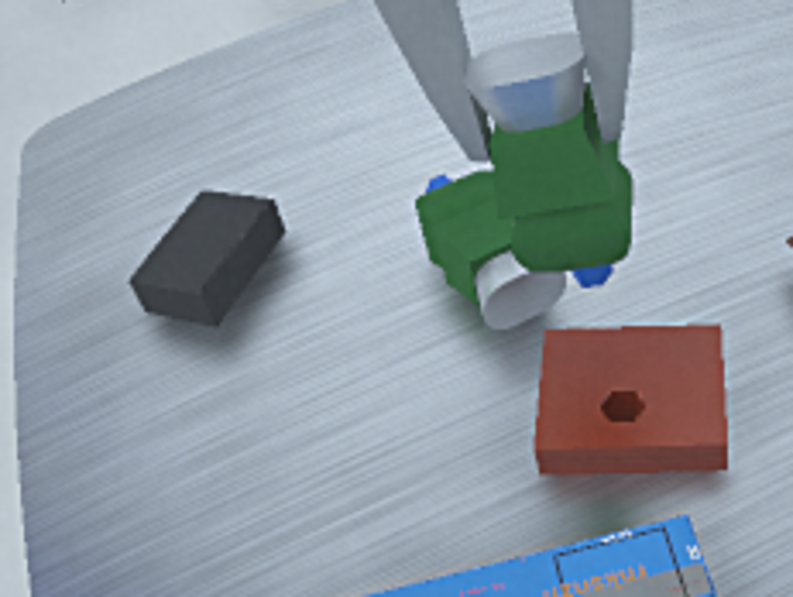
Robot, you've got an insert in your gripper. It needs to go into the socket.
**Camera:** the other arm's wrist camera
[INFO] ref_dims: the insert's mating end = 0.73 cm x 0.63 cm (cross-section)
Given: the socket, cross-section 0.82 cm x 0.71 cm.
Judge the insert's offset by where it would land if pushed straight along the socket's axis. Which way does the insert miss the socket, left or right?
left

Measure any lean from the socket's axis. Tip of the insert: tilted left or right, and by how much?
Right by 9°

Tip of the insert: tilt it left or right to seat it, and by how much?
Left by 9°

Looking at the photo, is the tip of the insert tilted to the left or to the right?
To the right.

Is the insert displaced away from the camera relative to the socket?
Yes

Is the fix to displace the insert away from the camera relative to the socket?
No
